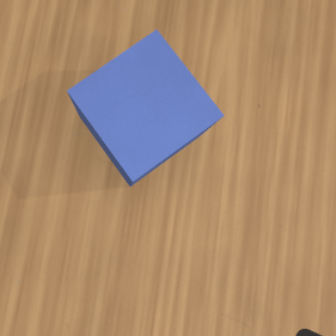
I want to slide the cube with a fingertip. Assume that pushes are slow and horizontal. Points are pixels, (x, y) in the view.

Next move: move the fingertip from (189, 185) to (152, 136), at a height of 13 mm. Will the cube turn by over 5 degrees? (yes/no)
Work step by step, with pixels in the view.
In the view, it goes mostly up.
The center of mass is at (142, 116). Projected to the push's height, it's at (141, 120).
The push's line passes through the center of mass.
Pushing up, through the center of mass, slides it with almost no turn.
Answer: no
